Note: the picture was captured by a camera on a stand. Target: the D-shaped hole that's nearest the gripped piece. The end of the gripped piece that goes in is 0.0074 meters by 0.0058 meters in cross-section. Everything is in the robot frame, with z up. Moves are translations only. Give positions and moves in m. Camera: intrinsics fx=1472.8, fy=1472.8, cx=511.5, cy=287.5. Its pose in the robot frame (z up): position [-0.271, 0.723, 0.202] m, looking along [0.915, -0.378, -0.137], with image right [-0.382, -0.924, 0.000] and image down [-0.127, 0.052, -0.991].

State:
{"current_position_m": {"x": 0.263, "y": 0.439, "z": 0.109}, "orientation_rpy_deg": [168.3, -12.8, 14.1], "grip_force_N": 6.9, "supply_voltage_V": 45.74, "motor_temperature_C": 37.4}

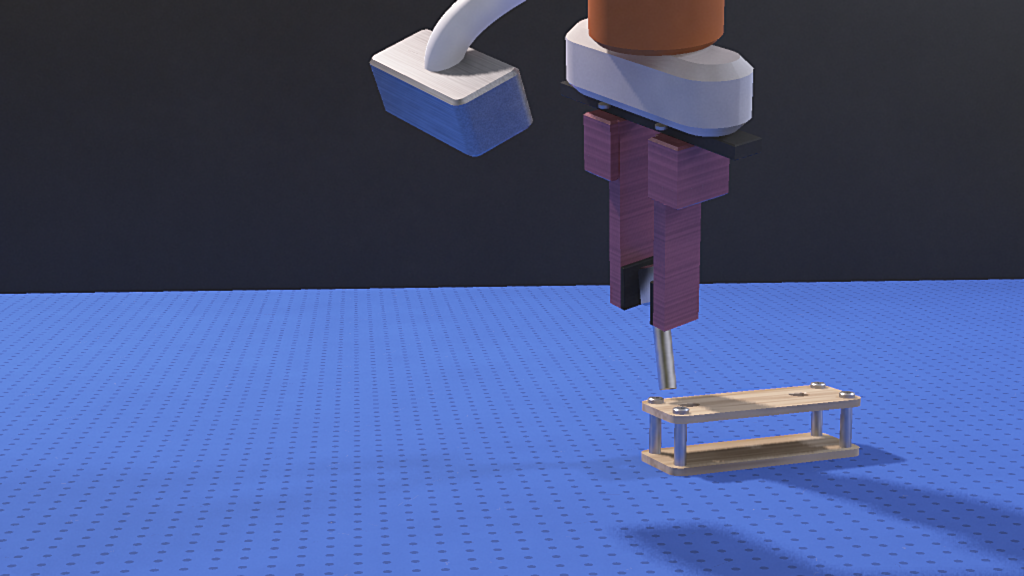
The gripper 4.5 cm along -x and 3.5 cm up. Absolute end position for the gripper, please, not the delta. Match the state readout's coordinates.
{"x": 0.218, "y": 0.439, "z": 0.144}
